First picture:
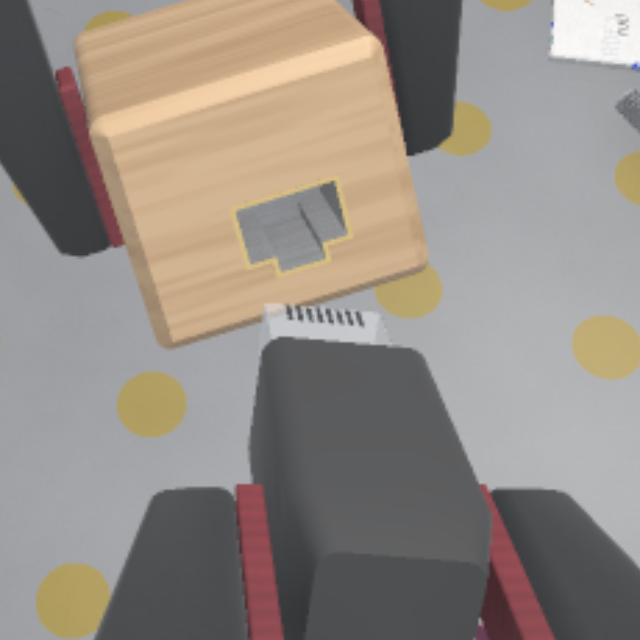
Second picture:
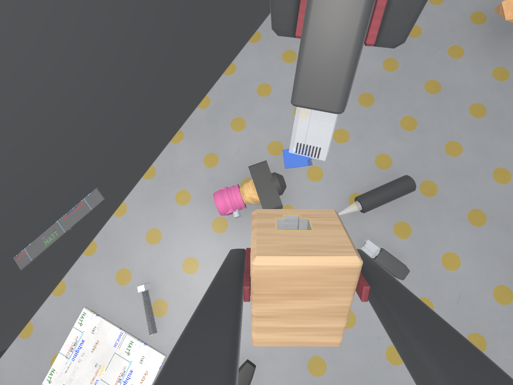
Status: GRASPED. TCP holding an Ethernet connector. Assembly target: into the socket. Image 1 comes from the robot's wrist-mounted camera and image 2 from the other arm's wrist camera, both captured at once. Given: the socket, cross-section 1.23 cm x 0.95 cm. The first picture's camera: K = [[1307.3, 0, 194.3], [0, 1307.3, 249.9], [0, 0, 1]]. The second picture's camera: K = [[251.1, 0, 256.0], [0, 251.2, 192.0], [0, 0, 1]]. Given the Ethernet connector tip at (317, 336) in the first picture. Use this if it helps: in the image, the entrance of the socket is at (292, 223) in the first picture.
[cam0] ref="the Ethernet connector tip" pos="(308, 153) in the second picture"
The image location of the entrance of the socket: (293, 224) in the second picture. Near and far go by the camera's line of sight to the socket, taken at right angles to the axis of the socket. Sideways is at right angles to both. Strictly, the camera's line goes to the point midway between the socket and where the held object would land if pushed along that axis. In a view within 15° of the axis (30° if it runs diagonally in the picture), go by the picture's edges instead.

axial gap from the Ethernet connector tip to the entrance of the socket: 27.2 mm
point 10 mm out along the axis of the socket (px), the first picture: (309, 255)
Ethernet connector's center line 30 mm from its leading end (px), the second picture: (331, 46)
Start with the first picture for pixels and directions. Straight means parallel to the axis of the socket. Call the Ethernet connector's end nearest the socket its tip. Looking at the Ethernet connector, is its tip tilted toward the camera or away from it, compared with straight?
away
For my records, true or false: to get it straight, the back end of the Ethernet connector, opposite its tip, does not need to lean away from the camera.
False
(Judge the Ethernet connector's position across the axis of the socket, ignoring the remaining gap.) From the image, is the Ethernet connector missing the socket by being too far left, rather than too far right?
Yes
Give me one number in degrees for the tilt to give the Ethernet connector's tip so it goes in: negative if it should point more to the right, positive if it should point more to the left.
+4.6°
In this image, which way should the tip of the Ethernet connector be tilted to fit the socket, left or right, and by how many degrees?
Left, 4.6 degrees
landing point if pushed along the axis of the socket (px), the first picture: (268, 236)
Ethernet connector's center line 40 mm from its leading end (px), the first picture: (378, 566)
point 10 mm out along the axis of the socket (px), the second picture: (295, 200)
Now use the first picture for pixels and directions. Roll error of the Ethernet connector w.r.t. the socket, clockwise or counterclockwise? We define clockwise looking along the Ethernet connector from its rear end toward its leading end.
clockwise
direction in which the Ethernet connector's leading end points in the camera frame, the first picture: [-0.02, -0.35, 0.93]
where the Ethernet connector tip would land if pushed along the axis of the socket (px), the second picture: (301, 222)
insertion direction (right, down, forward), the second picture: [0.00, 0.88, 0.47]
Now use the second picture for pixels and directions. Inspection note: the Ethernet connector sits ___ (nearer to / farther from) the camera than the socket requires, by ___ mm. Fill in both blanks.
Farther from, 1.4 mm
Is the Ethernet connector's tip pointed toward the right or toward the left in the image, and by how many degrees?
Toward the left, 6.0°
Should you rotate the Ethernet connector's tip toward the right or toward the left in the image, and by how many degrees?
Toward the right, 6.0°
